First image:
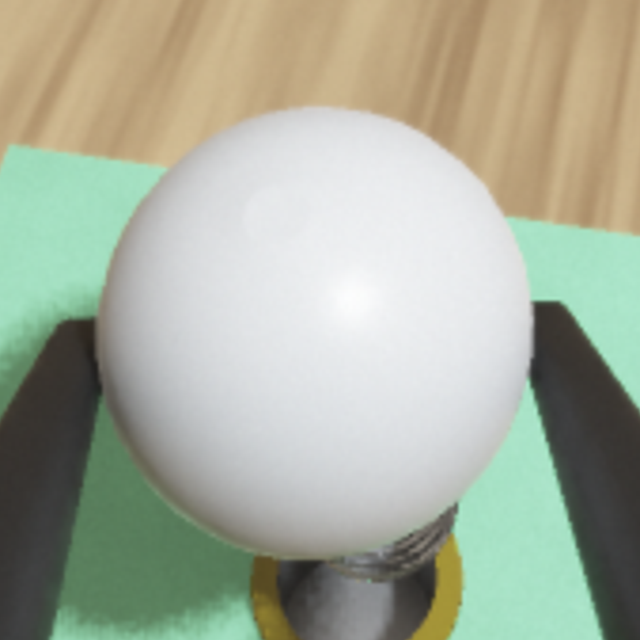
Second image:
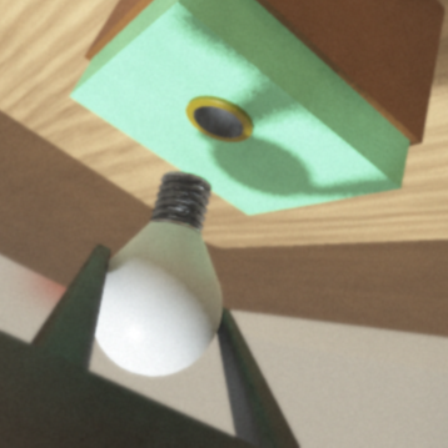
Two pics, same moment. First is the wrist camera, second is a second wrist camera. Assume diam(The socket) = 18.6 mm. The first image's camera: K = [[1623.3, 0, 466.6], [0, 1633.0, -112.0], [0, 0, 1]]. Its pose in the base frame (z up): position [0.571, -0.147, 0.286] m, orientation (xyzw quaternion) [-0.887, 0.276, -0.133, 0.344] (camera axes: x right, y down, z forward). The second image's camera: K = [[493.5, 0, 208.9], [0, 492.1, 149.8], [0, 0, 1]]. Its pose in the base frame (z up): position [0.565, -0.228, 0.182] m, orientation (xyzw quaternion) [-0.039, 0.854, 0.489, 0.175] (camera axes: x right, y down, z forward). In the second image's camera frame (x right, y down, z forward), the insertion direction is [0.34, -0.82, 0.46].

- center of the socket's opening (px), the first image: [357, 576]
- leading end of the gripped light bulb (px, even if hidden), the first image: [381, 502]
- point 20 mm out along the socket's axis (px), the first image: [356, 505]
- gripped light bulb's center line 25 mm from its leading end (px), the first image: [342, 395]
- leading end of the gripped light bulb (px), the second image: [187, 181]
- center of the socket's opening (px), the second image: [218, 122]
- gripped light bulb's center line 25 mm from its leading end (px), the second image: [168, 257]
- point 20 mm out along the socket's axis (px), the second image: [198, 170]
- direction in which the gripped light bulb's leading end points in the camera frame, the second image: [0.20, -0.88, 0.43]
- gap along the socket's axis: 26.2 mm
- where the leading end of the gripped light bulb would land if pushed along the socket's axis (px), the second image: [214, 116]
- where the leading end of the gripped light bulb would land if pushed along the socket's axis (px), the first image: [379, 596]
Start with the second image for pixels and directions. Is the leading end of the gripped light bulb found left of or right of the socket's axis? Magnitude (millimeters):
1.9 mm left
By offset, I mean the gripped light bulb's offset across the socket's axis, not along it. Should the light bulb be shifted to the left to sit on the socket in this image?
No
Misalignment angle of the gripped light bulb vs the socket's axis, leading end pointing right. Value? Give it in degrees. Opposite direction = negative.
-8.6
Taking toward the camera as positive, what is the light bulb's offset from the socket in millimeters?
2.9 mm
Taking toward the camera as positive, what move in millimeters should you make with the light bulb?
-2.9 mm
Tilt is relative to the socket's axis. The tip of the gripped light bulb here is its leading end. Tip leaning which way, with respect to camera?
Toward the camera.
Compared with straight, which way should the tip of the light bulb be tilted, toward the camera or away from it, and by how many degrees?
Away from the camera, 1.5°
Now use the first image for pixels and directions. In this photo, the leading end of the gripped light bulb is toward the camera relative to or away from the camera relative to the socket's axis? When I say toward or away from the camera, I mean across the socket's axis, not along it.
toward
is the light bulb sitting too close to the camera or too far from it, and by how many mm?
too close to the camera, 2.3 mm
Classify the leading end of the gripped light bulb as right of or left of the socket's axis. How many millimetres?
2.6 mm right
